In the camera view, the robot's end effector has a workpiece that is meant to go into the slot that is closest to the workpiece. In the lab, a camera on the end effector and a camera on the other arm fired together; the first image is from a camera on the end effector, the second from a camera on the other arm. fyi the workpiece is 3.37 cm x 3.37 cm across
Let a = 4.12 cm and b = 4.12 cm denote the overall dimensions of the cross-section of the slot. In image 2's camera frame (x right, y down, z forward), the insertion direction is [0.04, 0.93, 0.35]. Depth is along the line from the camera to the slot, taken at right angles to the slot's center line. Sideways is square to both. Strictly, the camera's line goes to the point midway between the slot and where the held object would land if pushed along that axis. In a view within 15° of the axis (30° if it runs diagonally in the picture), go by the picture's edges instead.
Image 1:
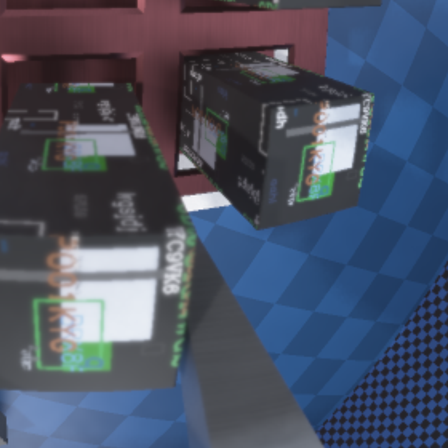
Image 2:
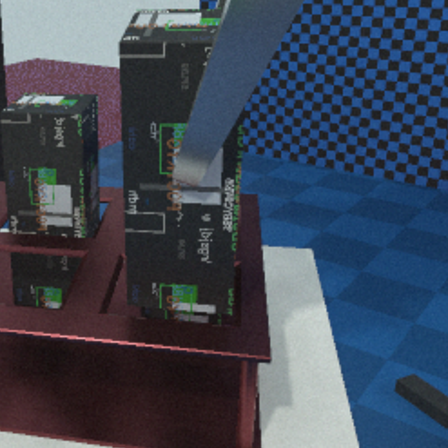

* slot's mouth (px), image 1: (73, 123)
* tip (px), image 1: (75, 134)
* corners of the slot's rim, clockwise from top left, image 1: (7, 61), (137, 58), (134, 176), (11, 183)
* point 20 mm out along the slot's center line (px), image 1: (83, 145)
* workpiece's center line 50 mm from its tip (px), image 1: (75, 209)
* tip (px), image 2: (182, 280)
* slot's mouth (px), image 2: (174, 286)
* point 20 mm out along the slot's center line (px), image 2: (175, 234)
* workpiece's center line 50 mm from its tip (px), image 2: (184, 150)
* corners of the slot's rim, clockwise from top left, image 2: (124, 256), (235, 264), (234, 323), (105, 311)
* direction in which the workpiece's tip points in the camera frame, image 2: [0.08, 0.88, 0.48]
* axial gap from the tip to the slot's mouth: 2.7 mm
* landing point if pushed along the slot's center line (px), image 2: (182, 286)
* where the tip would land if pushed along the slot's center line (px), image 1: (74, 131)
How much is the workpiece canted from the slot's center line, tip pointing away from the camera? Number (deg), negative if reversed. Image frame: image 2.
+8
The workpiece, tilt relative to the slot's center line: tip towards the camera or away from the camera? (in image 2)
away
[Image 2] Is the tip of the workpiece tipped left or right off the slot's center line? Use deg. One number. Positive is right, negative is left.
+1
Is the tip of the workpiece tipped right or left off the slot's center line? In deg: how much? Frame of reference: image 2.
right, 1 degree
